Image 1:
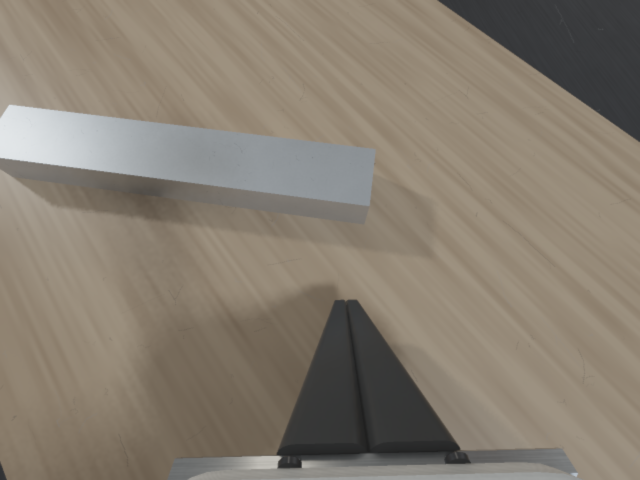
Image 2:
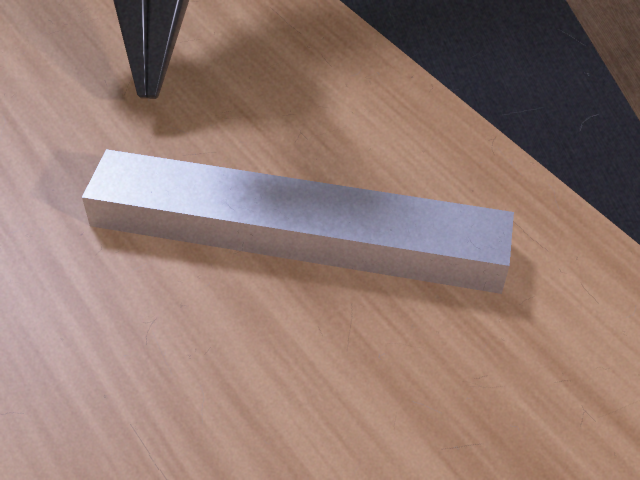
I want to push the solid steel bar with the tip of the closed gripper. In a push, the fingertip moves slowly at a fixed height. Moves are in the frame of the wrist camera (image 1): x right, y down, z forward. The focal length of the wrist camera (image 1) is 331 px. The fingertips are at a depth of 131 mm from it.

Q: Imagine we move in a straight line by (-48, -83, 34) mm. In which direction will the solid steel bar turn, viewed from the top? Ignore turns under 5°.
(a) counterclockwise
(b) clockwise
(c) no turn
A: a
